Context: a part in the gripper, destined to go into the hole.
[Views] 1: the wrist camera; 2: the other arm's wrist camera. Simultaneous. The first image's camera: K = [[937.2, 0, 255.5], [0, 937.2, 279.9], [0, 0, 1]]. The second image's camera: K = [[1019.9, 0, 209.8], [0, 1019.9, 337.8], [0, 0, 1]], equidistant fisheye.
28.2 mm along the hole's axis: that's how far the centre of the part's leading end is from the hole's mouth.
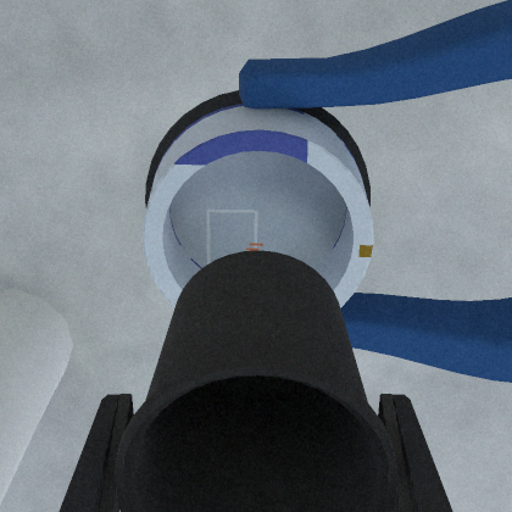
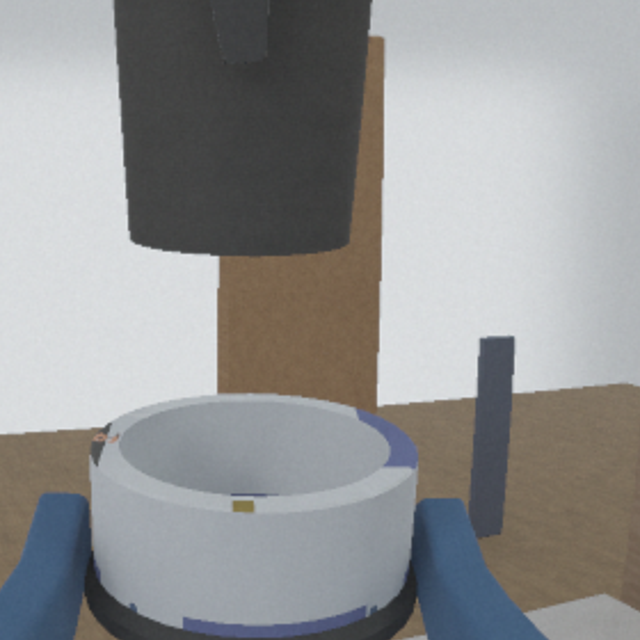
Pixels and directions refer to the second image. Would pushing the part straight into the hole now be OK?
Yes. It's lined up and straight, so push it straight in.
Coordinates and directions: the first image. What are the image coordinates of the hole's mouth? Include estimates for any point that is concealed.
(258,241)
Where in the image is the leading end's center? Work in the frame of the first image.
(257,326)
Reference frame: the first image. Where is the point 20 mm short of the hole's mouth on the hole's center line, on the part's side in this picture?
(258,290)
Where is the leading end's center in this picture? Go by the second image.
(239,238)
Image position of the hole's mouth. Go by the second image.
(254,442)
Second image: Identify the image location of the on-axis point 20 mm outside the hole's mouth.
(257,300)
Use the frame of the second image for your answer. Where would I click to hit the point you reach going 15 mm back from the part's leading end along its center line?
(240,123)
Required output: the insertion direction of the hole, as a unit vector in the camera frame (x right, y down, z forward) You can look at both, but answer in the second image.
[-0.01, 0.97, 0.25]
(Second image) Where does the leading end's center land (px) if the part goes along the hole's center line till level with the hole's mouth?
(235,442)
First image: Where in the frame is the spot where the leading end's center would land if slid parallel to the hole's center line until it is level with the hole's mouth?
(257,253)
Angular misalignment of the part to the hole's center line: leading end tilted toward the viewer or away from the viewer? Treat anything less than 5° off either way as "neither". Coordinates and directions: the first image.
neither
